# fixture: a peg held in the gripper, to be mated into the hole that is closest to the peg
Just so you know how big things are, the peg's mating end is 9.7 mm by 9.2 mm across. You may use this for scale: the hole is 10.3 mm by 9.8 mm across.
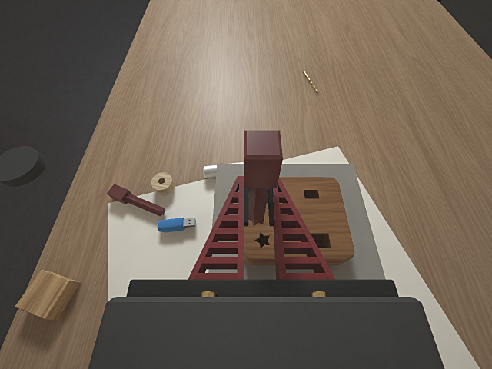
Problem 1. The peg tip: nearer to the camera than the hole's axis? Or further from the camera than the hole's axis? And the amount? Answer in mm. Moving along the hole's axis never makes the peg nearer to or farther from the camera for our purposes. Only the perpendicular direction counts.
further, 5 mm
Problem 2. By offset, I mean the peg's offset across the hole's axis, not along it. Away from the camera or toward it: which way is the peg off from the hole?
away
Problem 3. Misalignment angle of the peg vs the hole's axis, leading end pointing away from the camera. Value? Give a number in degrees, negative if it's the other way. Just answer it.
-0.7
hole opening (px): (263, 240)
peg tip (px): (255, 218)
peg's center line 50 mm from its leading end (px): (260, 170)
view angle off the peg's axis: 22.7°
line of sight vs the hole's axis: 17.3°
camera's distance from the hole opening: 15.6 cm
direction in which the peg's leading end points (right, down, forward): [0.00, 0.52, 0.85]
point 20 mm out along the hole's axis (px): (265, 229)
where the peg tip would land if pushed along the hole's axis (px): (254, 231)
